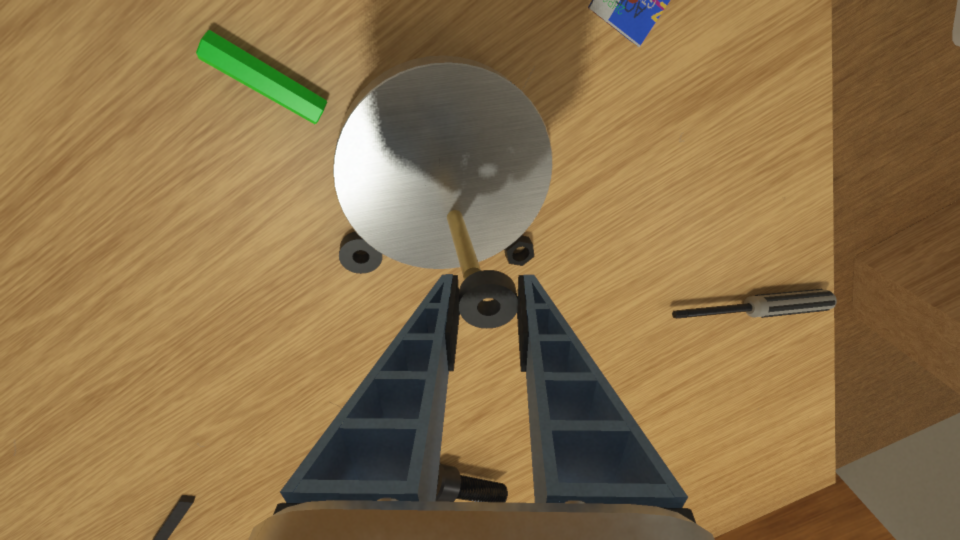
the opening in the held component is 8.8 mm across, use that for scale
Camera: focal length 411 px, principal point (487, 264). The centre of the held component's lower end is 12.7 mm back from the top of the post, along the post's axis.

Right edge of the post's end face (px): (481, 272)
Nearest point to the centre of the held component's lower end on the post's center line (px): (478, 295)
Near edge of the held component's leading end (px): (480, 270)

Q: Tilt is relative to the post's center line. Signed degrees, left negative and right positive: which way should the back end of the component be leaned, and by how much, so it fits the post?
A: +8.8°
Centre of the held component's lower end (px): (487, 292)

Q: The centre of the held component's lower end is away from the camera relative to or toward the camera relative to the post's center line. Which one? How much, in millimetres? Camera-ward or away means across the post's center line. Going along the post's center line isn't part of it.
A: 0.1 mm toward
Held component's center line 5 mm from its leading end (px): (488, 300)
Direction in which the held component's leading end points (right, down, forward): [-0.06, -0.59, 0.81]
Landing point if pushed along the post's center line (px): (480, 272)
